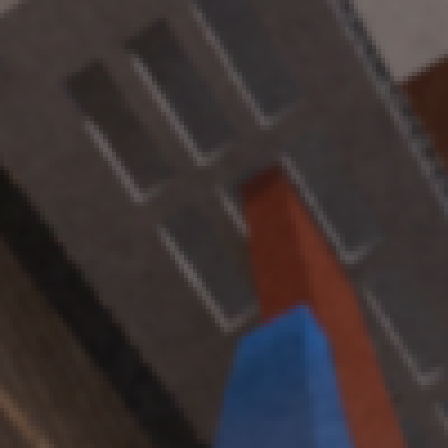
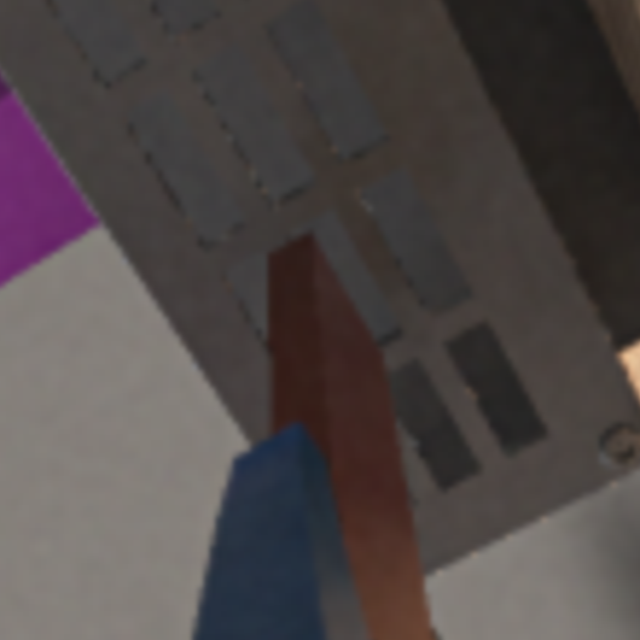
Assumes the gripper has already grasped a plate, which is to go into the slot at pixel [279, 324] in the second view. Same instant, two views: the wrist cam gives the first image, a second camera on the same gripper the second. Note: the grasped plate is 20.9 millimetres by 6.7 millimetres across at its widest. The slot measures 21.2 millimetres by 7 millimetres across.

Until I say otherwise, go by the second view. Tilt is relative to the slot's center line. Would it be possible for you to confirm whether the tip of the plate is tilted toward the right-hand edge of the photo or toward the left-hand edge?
It is tilted toward the right-hand edge.
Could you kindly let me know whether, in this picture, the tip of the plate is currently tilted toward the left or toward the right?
The tip is tilted toward the right.
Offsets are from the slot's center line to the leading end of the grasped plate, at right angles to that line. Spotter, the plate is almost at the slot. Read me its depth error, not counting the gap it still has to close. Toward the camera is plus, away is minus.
+2.9 mm
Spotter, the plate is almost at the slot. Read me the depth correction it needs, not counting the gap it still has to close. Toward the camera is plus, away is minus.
-2.9 mm
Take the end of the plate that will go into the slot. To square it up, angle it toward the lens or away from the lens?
Away from the lens
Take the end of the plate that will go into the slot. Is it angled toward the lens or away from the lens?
Toward the lens
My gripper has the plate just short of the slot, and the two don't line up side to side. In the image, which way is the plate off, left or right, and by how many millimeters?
Right, 6.8 mm
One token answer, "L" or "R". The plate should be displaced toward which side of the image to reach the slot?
L
